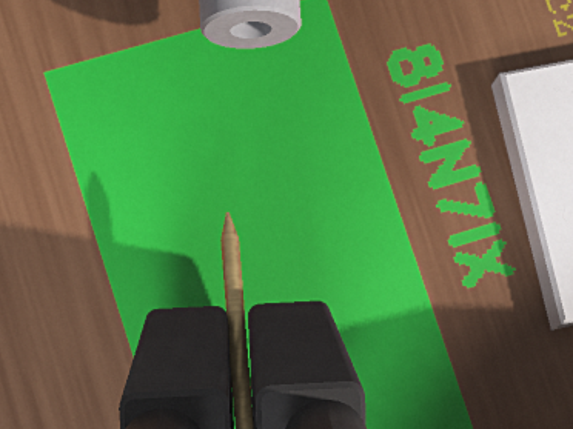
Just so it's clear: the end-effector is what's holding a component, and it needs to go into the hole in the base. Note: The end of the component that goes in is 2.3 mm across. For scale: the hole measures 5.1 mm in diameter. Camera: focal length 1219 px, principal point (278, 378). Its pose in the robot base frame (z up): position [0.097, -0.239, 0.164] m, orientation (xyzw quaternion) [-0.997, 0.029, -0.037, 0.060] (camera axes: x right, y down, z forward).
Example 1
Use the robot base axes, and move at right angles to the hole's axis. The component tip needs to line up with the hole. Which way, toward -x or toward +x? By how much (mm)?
4 mm +x

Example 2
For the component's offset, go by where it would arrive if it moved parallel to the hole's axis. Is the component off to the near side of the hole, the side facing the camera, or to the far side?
far

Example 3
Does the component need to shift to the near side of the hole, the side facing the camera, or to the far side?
near

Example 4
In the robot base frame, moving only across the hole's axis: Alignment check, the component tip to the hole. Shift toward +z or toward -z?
+z

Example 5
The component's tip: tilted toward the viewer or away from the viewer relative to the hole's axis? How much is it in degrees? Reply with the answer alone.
3° toward

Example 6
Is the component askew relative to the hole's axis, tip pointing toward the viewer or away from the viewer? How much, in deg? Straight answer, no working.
3° toward

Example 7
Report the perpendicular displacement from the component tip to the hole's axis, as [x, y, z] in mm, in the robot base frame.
[4.1, 0.0, 2.9]

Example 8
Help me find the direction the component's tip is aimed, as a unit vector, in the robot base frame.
[-0.02, 1.00, 0.06]

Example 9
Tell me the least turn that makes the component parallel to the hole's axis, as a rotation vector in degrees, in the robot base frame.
[-3, 0, -1]

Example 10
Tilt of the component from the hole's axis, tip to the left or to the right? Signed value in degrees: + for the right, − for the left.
-1

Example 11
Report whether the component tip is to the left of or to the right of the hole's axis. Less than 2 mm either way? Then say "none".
Left

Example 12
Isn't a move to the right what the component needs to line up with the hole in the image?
Yes

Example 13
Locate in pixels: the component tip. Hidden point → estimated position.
(227, 212)

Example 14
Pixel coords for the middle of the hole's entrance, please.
(251, 30)

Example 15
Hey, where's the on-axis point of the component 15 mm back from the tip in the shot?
(237, 332)

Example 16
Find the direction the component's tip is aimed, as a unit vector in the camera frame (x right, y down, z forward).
[-0.08, -1.00, 0.06]

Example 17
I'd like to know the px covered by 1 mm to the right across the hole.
8.1
